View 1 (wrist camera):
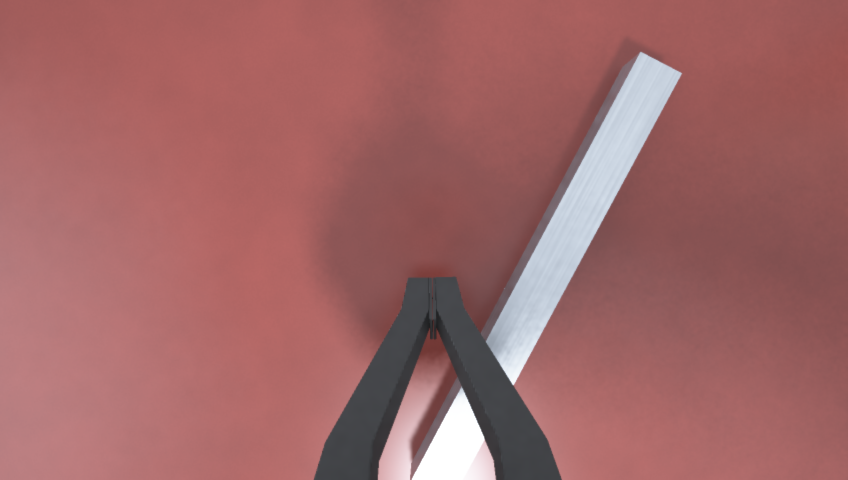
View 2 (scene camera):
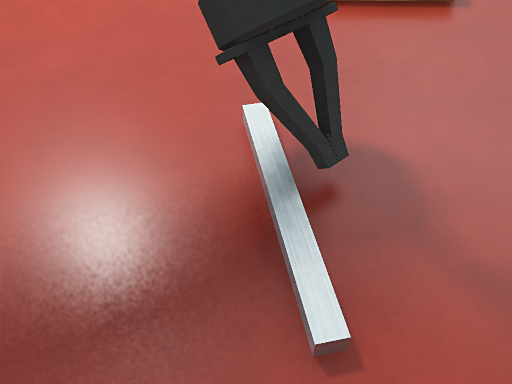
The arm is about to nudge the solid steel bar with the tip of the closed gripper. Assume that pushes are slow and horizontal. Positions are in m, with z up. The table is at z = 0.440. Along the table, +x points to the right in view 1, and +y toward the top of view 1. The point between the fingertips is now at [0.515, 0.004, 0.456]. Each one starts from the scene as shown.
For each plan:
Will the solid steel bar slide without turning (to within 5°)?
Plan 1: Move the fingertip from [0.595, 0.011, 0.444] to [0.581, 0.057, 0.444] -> No.
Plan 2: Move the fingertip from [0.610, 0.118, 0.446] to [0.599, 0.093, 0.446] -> Yes.
